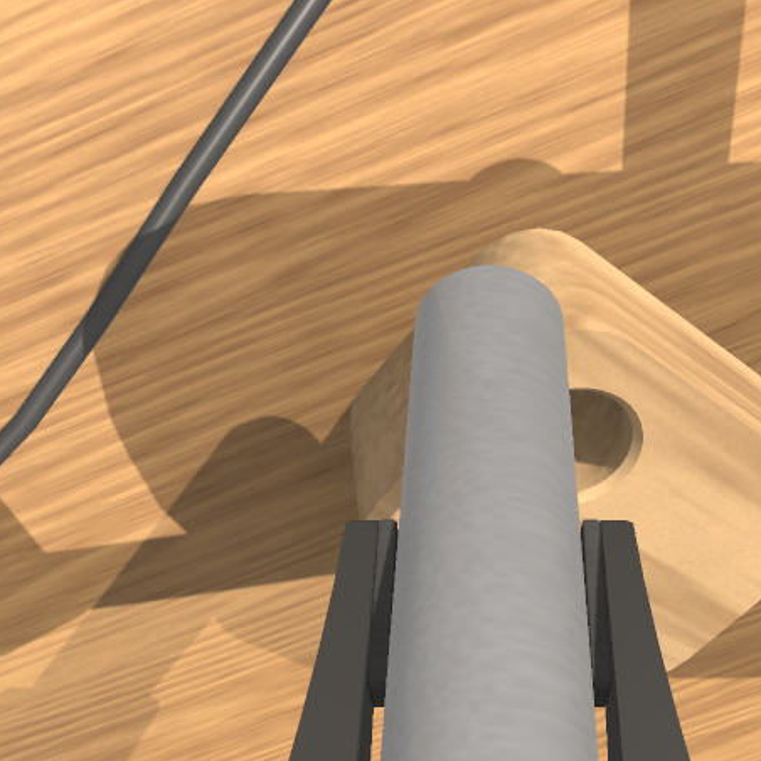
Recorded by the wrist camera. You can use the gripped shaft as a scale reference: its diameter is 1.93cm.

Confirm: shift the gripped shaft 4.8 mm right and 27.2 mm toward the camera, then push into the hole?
Not yet. That move goes the wrong way. Swing the gripped shaft's tail end 10° right, pivoting on its leading end. Shift the gripped shaft 4.8 mm right and 27.2 mm away from the camera. Then push it straight in.
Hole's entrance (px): [570, 449]
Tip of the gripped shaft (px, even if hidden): [489, 319]
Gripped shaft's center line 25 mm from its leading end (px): [489, 450]
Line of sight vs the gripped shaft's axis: 36°
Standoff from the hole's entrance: 1.6 mm
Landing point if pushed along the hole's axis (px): [487, 313]
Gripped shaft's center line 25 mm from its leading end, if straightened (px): [525, 434]
